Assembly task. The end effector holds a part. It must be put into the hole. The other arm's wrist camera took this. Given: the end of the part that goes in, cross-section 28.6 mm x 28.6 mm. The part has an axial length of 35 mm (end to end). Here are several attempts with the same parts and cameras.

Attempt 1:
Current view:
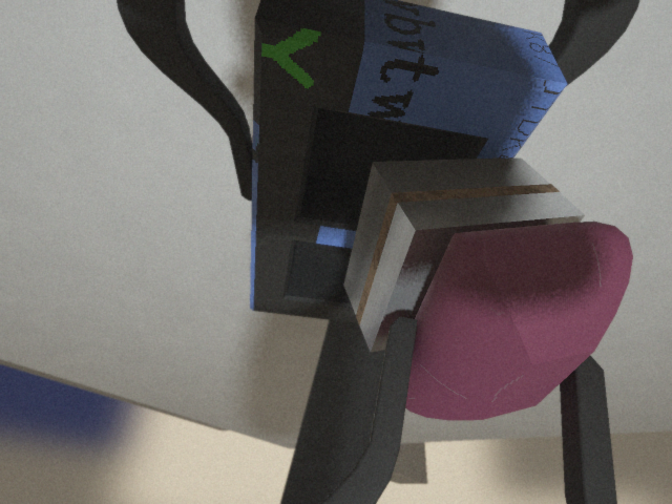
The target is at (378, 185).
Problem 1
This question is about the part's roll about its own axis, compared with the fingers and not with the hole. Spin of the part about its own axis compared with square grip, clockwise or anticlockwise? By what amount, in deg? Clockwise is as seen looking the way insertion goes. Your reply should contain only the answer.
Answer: Clockwise, 7°
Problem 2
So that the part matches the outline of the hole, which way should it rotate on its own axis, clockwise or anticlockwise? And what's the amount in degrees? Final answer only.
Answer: Clockwise, 1°
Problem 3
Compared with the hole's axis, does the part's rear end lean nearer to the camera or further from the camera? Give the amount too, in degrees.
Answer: Nearer, 6°
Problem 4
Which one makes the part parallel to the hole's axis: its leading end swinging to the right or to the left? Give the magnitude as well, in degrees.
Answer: Right, 20°
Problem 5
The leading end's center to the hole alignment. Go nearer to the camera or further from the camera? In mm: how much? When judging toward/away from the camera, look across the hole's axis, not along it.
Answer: Nearer, 2.7 mm
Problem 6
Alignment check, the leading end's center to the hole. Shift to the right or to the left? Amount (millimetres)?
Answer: Left, 8.1 mm
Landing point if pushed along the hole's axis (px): (419, 191)

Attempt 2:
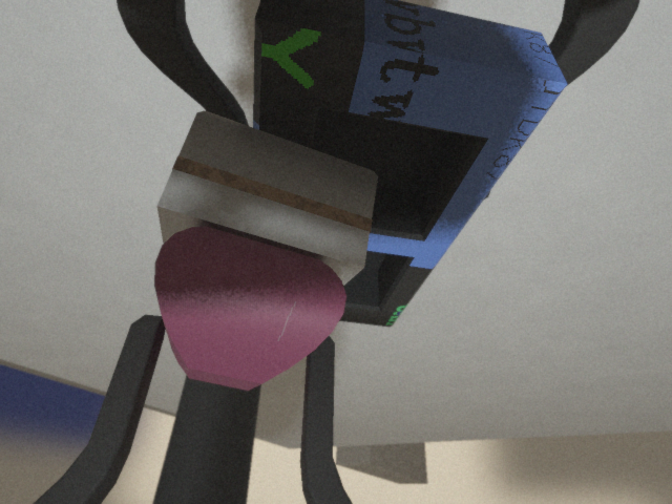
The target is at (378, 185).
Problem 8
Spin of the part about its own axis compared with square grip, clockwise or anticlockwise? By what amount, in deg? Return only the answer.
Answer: Clockwise, 8°
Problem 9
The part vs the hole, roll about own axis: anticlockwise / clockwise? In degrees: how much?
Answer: Clockwise, 9°
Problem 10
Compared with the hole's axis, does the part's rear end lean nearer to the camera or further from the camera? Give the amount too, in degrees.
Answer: Further, 10°
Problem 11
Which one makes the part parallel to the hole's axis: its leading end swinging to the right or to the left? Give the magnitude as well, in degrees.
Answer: Left, 7°
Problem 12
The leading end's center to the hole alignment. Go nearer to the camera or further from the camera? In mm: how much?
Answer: Further, 3.7 mm
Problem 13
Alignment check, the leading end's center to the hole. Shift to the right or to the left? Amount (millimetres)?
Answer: Right, 19.6 mm
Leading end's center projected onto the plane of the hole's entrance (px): (280, 164)

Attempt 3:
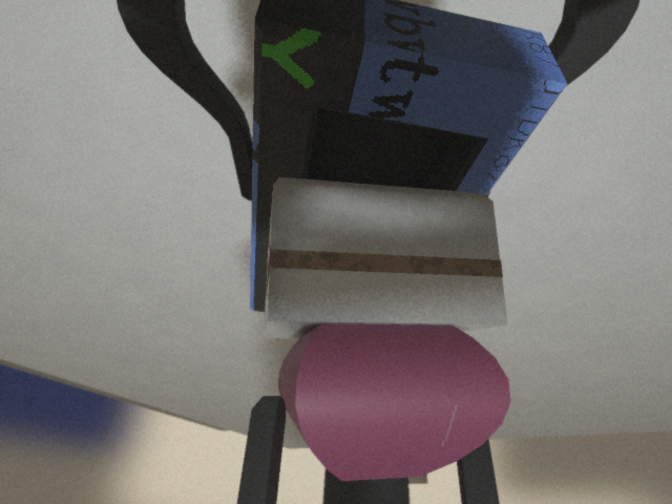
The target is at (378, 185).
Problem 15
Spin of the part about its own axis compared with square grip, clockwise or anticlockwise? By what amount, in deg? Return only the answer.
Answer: Clockwise, 20°
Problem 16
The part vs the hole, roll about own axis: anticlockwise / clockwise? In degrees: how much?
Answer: 0°
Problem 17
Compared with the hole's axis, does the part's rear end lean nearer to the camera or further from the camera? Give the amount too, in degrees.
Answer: Further, 19°
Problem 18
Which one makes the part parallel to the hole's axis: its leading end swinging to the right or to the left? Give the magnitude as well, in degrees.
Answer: Right, 1°
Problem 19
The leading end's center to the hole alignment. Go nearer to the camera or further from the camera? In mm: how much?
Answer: Further, 9.0 mm
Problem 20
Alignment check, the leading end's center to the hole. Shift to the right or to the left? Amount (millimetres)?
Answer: Right, 3.3 mm
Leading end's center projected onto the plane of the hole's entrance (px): (361, 151)

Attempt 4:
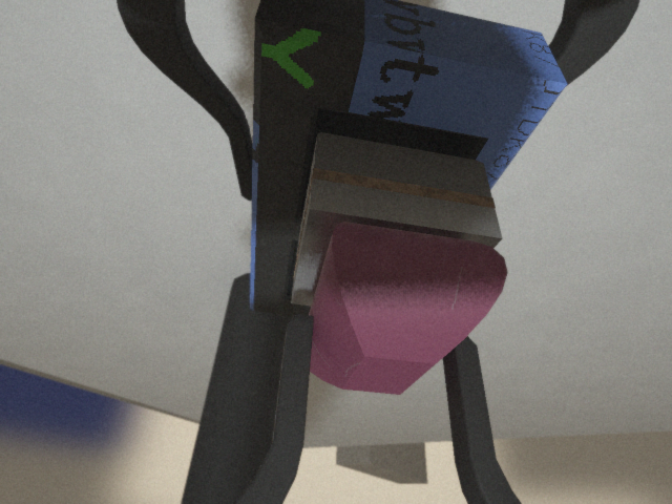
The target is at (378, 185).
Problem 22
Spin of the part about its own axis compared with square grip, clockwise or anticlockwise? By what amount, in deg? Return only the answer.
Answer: 0°
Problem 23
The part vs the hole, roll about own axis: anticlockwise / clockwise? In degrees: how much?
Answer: 0°
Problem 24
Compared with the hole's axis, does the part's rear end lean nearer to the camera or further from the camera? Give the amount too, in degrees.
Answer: 0°
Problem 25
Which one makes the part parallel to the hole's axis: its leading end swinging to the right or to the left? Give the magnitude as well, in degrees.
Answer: 0°
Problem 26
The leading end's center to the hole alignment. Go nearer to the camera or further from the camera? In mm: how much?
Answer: 0.0 mm
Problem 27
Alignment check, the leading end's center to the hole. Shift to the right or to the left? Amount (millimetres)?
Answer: 0.0 mm
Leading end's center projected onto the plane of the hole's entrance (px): (378, 185)

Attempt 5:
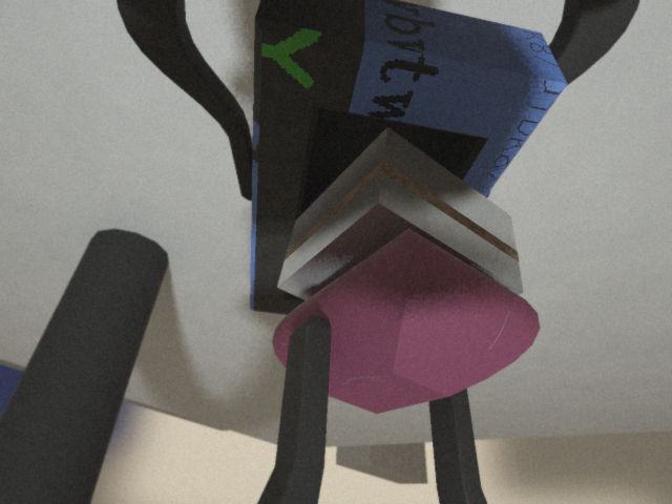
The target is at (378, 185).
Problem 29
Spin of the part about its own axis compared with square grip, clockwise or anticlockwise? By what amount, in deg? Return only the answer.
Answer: 0°
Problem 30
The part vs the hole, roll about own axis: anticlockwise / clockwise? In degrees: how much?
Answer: Clockwise, 23°
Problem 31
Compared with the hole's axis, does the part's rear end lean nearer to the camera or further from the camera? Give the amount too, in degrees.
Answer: Nearer, 3°
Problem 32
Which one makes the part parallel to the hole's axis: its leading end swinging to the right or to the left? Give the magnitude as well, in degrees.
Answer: Left, 6°
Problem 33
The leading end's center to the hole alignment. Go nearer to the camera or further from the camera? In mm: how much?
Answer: Nearer, 0.6 mm
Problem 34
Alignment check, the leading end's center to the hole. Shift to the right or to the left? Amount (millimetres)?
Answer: Left, 3.3 mm
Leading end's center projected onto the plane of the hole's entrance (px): (395, 186)

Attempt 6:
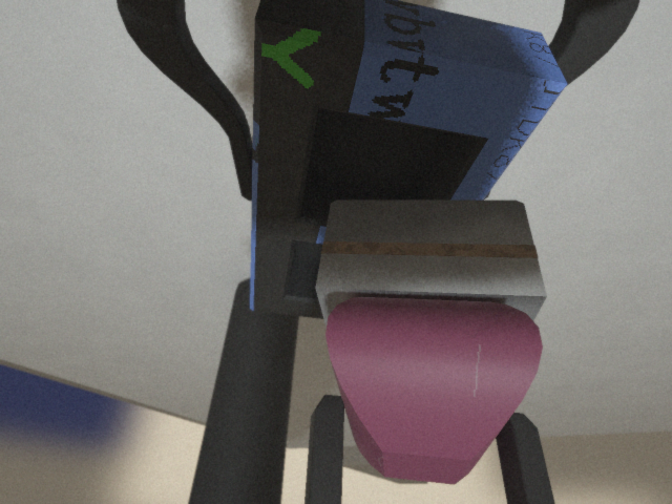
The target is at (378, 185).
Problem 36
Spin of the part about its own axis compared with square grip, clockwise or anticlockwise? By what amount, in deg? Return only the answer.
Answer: Anticlockwise, 17°
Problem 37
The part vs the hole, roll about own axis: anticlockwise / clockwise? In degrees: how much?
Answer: Anticlockwise, 17°
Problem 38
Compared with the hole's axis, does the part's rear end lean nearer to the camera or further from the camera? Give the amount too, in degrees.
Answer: Nearer, 4°
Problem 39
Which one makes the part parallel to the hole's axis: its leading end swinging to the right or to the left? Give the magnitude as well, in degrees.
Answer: Left, 4°
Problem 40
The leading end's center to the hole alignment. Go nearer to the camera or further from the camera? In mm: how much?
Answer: Nearer, 2.4 mm
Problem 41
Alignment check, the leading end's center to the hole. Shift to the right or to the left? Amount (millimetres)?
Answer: Left, 6.8 mm
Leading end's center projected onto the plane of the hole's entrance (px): (413, 191)

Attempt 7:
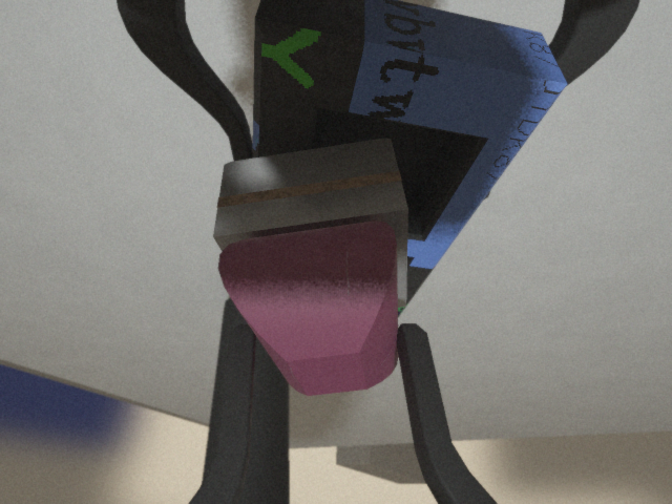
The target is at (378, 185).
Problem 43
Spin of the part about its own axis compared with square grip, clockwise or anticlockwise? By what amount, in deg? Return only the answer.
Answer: Anticlockwise, 14°
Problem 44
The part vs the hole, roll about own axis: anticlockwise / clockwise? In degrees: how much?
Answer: Anticlockwise, 18°
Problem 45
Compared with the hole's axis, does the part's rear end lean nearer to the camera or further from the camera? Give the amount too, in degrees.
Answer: Nearer, 2°
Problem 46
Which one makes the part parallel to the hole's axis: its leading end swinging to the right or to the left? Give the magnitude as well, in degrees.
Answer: Right, 6°
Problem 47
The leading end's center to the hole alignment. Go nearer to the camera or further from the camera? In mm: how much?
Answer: Nearer, 1.2 mm
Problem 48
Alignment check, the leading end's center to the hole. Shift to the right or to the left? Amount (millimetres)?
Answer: Right, 11.7 mm
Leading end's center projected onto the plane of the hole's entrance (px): (321, 188)

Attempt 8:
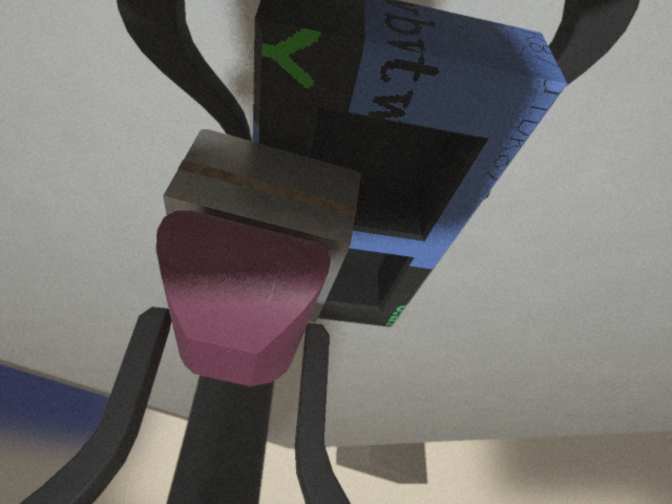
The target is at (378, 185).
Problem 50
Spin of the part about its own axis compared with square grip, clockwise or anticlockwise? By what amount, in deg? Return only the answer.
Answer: Clockwise, 5°
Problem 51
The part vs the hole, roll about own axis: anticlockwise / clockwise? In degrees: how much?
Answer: Clockwise, 3°
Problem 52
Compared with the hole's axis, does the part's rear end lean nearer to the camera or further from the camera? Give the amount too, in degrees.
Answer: Nearer, 2°
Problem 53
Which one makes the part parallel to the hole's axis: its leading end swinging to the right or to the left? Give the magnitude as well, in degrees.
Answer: Left, 6°
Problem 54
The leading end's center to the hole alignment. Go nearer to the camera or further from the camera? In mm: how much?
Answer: Nearer, 4.1 mm
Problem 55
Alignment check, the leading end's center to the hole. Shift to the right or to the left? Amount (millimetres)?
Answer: Right, 20.7 mm
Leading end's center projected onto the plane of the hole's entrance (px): (277, 191)
